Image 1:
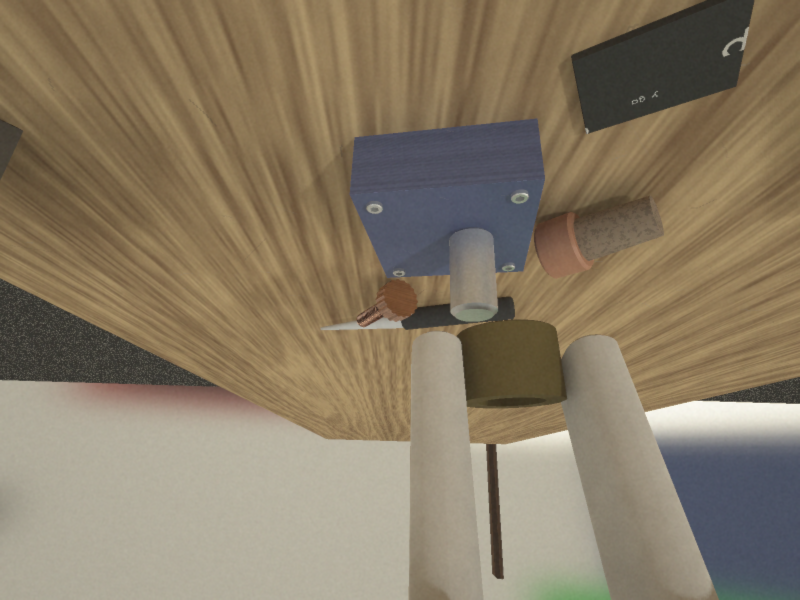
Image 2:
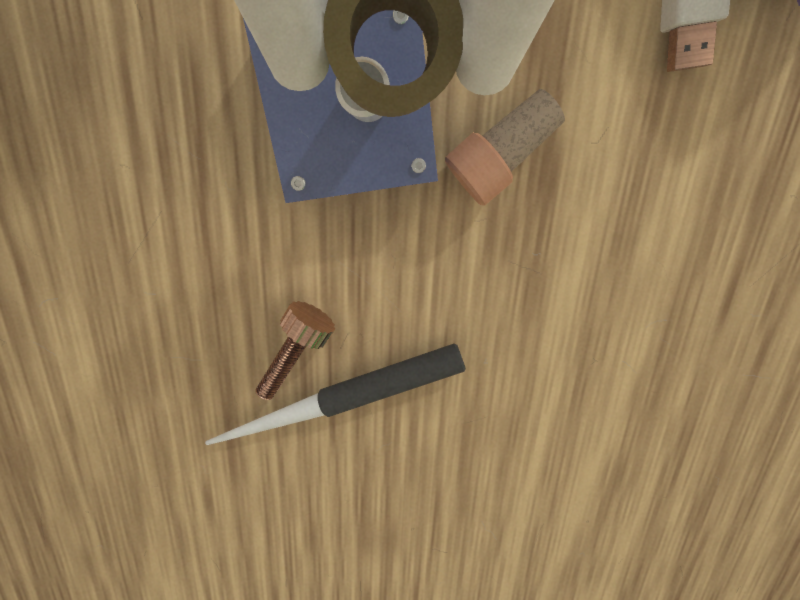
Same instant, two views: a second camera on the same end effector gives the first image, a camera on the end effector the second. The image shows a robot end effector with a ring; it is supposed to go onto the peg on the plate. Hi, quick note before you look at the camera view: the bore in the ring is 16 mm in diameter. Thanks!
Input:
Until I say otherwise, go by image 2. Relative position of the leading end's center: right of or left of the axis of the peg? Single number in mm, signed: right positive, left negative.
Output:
6.9

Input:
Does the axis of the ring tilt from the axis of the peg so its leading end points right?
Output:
No

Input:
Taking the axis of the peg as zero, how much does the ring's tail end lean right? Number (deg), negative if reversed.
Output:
2.4

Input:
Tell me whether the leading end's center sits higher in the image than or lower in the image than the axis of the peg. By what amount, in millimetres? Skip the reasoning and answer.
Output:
Higher, 5.7 mm

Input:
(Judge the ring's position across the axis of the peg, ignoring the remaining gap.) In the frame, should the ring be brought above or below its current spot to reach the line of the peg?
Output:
Below

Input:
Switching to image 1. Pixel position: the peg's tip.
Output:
(474, 315)

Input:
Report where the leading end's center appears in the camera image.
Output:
(504, 334)

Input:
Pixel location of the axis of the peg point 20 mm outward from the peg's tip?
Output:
(477, 387)

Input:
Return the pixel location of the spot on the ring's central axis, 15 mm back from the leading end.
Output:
(511, 393)

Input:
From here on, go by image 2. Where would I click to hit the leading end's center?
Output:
(390, 53)

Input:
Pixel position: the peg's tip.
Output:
(362, 86)

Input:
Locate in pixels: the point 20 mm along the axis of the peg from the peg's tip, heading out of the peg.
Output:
(355, 73)

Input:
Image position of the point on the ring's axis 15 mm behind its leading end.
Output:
(393, 38)

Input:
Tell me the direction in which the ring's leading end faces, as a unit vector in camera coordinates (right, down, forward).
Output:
[-0.06, -0.36, 0.93]

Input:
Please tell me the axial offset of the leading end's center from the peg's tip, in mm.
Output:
7.2 mm

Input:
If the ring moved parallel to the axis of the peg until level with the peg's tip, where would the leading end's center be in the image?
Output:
(390, 60)

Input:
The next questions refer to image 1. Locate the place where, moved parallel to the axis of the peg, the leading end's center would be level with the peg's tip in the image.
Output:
(503, 308)

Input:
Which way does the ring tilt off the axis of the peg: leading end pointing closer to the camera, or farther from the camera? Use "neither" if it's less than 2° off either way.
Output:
neither

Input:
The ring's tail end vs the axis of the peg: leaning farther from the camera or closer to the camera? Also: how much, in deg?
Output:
Farther, 1.4°
